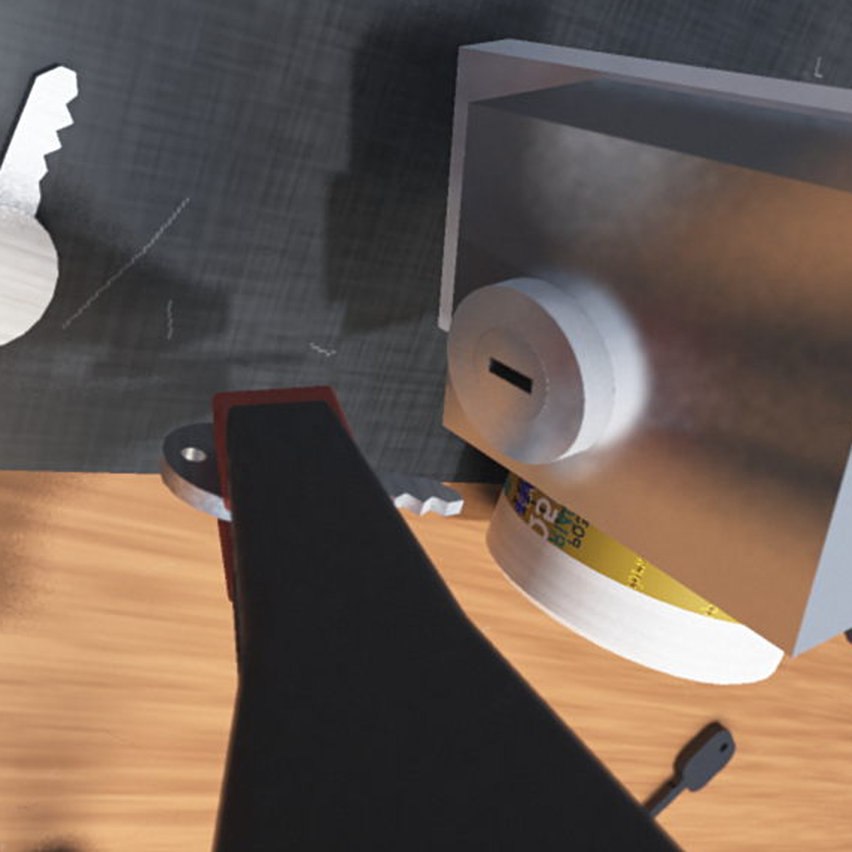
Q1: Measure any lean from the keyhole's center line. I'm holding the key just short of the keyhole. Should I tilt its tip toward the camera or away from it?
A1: Away from the camera.

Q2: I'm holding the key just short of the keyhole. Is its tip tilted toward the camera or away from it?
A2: Toward the camera.

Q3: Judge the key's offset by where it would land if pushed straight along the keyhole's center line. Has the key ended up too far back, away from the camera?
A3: Yes

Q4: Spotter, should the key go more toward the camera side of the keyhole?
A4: Yes

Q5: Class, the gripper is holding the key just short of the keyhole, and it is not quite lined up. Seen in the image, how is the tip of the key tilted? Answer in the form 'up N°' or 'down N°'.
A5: down 25.7°

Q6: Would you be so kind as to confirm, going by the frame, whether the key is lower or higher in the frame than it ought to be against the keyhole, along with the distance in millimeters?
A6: Lower, 15.8 mm

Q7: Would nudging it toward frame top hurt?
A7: No
